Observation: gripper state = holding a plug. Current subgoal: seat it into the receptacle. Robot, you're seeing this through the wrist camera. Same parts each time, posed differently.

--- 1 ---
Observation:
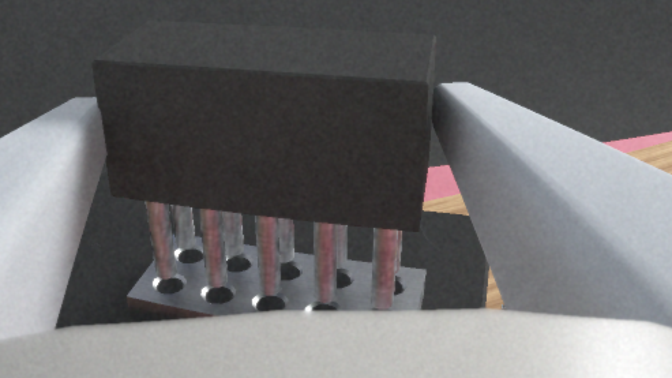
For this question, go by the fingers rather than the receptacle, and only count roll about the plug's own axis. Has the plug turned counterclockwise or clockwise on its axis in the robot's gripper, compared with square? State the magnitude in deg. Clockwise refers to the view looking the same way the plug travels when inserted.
16° clockwise

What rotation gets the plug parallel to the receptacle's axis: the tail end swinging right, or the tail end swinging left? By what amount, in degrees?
0°

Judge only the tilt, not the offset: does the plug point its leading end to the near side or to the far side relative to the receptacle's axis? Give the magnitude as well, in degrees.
0°

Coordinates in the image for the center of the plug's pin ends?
(277, 271)

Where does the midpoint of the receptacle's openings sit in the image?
(278, 285)

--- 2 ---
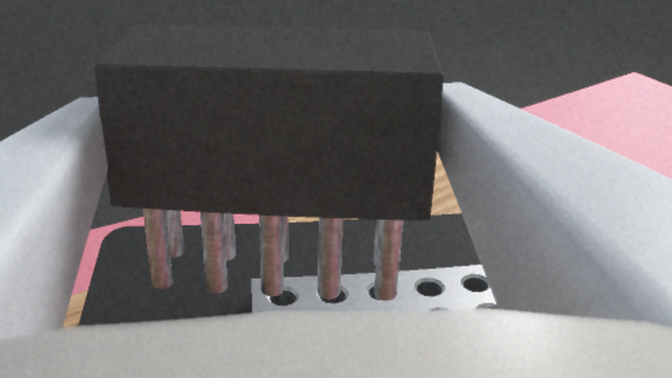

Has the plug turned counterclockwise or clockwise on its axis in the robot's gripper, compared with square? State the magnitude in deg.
7° clockwise

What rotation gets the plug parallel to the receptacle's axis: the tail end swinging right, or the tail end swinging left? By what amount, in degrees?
0°

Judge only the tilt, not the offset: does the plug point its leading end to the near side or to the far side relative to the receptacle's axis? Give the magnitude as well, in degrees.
0°

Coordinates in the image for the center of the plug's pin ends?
(275, 273)

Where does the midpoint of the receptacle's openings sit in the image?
(386, 305)

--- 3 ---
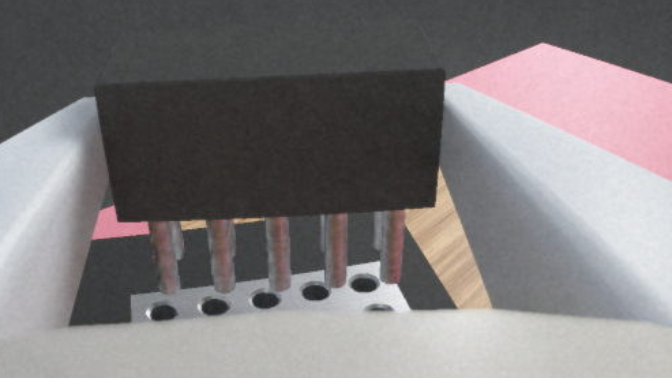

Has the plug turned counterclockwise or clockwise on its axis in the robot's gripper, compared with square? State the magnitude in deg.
0°

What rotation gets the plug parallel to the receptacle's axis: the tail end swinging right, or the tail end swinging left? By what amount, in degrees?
0°

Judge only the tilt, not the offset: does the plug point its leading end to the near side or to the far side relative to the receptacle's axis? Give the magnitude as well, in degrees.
3° to the far side

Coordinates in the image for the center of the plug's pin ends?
(279, 266)

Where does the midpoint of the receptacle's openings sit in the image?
(269, 314)

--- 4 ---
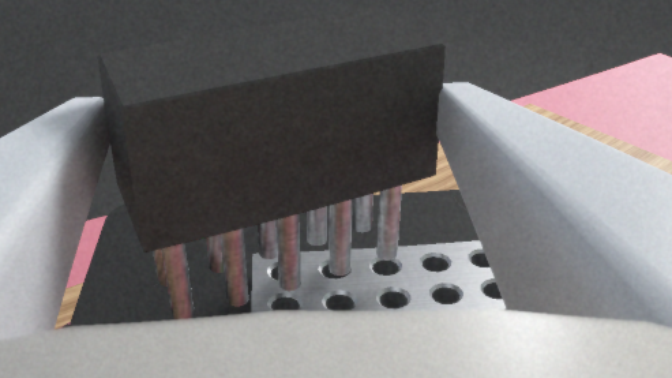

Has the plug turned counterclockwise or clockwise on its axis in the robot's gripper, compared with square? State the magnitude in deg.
21° counterclockwise

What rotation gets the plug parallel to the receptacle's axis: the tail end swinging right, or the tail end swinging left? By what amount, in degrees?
0°

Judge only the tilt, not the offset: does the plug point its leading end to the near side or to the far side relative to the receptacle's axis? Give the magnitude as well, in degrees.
2° to the far side

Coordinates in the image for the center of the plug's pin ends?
(279, 268)

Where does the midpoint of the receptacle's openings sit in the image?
(389, 281)

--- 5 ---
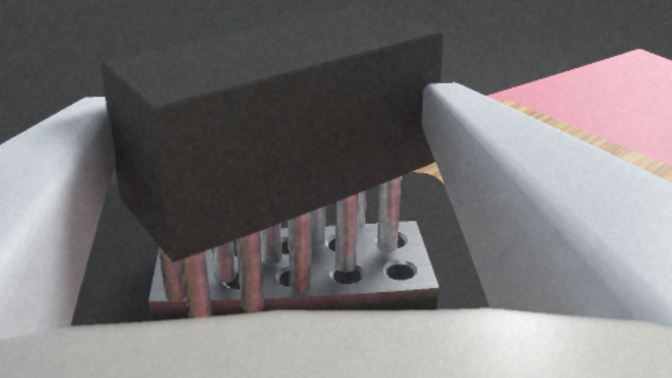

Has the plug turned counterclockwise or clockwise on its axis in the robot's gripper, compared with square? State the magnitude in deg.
31° counterclockwise

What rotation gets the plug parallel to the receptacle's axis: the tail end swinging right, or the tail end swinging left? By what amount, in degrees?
0°

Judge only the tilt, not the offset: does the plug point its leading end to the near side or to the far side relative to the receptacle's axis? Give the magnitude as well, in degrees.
0°

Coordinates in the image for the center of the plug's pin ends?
(285, 271)

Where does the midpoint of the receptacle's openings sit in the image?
(291, 260)

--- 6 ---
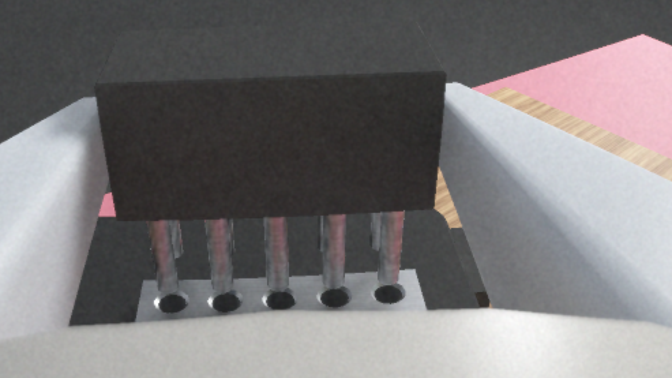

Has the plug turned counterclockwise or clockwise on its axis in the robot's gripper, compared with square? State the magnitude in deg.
0°

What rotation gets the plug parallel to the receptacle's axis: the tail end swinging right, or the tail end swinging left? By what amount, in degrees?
0°

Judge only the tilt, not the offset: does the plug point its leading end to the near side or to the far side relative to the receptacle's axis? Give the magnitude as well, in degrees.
1° to the far side

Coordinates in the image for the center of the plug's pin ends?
(277, 266)

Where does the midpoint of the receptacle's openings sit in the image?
(281, 317)

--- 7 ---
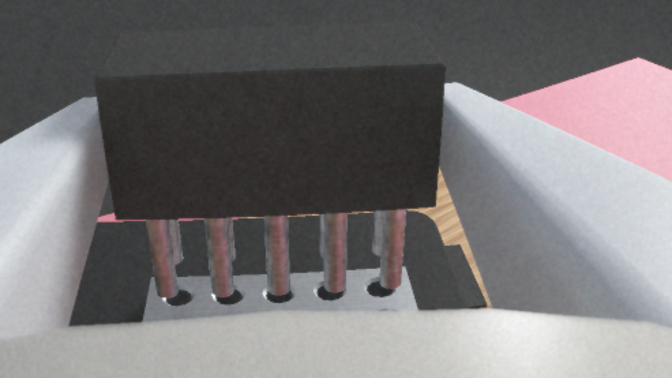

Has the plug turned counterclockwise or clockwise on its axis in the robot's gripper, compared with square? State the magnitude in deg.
0°

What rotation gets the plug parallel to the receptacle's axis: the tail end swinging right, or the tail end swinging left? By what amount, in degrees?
0°

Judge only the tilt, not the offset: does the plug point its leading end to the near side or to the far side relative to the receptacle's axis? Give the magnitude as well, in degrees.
0°

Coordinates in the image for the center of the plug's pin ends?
(278, 271)

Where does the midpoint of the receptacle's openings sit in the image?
(279, 309)

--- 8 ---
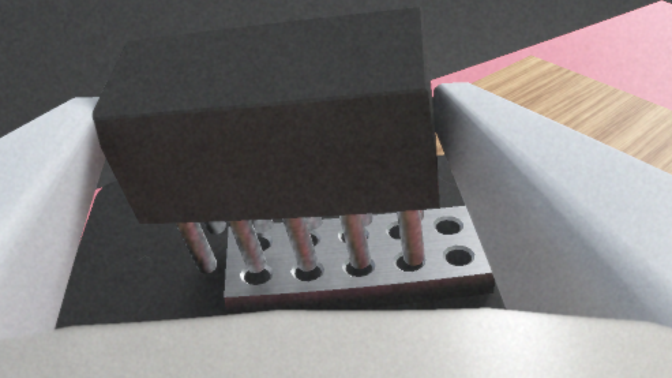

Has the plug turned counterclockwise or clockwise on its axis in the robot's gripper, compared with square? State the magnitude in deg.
9° clockwise

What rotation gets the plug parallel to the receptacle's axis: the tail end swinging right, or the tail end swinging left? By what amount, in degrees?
8° right

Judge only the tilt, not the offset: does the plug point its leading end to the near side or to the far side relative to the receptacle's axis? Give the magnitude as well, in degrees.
11° to the far side

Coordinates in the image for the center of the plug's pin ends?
(310, 242)

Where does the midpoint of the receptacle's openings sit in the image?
(356, 249)
